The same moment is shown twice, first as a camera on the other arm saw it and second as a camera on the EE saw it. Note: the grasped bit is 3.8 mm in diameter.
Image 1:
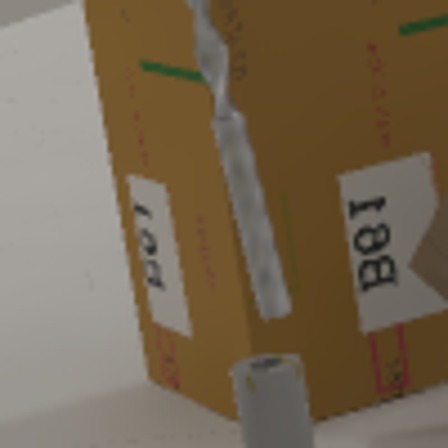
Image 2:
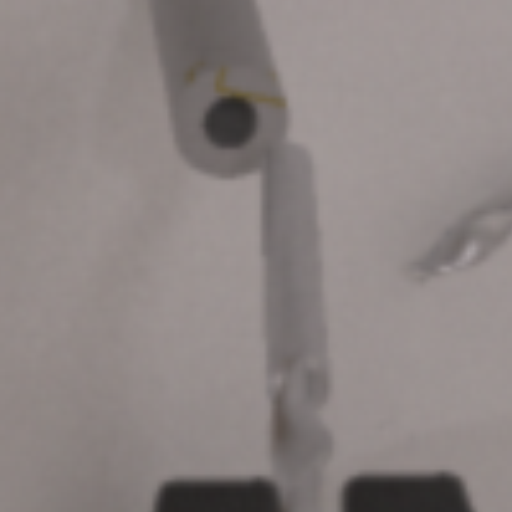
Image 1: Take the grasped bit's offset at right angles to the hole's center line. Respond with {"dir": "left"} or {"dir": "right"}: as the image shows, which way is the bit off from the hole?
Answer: {"dir": "right"}
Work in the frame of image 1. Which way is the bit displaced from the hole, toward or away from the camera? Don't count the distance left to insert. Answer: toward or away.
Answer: toward
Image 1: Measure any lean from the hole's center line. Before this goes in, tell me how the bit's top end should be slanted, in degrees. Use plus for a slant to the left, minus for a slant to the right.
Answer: -5°
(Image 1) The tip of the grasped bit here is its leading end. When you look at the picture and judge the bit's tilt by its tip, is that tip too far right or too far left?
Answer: The tip is too far right.
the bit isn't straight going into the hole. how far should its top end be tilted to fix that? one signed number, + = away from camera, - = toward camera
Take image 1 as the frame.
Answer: -5°
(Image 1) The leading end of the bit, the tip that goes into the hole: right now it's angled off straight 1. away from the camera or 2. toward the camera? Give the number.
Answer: 2
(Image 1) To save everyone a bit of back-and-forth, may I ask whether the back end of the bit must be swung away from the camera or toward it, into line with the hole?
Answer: Toward
